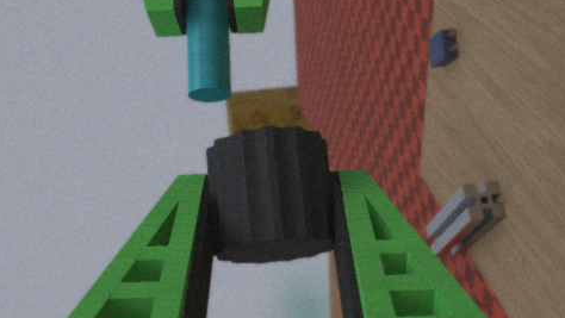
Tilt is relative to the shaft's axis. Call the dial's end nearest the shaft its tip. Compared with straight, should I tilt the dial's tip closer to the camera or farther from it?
Closer to the camera.
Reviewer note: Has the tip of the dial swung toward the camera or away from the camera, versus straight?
The tip has swung 4.2° away from the camera.
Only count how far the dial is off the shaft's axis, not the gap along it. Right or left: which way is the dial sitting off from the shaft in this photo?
right
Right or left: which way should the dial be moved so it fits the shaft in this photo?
left
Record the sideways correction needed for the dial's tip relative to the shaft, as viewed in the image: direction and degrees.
Right, 2.9°
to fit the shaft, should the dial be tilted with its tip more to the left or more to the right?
right
